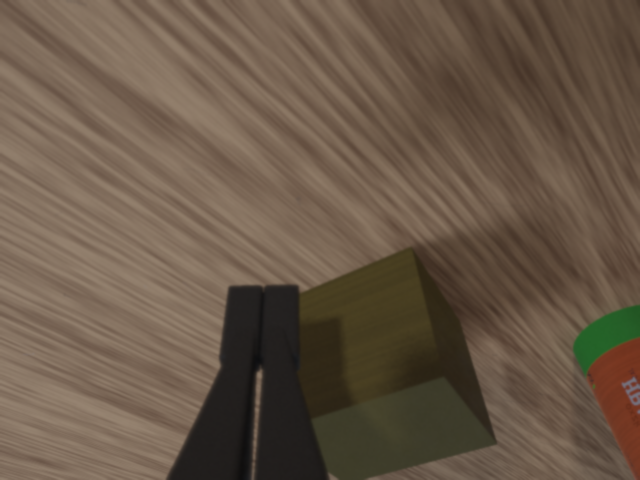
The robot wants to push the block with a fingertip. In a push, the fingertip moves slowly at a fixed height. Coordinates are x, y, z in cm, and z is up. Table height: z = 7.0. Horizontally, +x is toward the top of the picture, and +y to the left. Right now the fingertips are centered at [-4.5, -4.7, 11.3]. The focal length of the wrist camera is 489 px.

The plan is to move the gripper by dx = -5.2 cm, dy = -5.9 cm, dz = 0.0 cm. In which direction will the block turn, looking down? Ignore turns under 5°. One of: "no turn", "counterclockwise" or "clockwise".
clockwise

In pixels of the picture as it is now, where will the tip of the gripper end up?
[449, 386]

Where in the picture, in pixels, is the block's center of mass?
[377, 369]

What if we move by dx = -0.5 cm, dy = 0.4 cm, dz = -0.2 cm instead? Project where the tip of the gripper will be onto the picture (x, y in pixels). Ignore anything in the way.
[253, 300]

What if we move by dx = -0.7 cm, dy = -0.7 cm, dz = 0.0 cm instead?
[292, 309]

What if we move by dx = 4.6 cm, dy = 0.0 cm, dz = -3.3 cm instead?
[256, 72]

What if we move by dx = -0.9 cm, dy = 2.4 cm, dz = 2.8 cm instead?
[159, 409]

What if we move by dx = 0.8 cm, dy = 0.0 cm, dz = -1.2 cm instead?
[264, 240]

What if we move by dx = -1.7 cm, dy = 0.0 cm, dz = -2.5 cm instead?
[271, 268]
